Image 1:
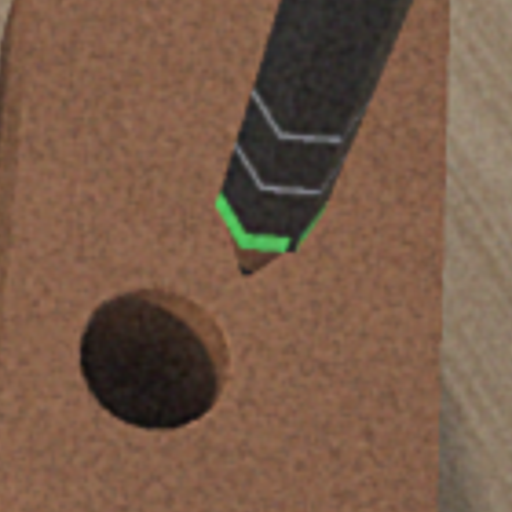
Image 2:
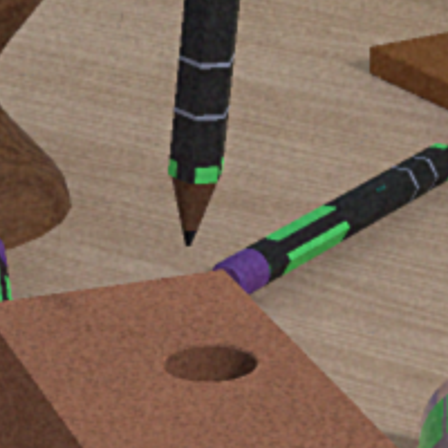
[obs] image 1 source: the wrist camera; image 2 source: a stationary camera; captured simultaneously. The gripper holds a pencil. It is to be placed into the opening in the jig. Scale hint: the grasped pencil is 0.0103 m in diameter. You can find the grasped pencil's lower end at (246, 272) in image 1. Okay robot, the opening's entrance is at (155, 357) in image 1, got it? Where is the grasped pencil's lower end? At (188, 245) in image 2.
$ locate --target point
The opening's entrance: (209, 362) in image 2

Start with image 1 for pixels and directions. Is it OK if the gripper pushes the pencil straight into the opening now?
Not yet. Swing the pencil's rear end 4 degrees to the right and 7 degrees toward the bottom of the picture, pivoting on its lower end. Shift the pencil 4.9 mm to the left. Then slide it straight in.
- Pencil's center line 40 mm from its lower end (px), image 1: (318, 76)
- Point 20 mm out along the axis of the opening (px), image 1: (190, 306)
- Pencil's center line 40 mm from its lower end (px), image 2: (208, 39)
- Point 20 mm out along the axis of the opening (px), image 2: (207, 261)
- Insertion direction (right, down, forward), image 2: [0.04, 0.94, 0.34]
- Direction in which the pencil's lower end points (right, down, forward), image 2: [-0.07, 0.90, 0.43]
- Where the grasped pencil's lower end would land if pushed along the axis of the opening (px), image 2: (191, 371)
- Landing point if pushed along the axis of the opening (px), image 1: (196, 338)
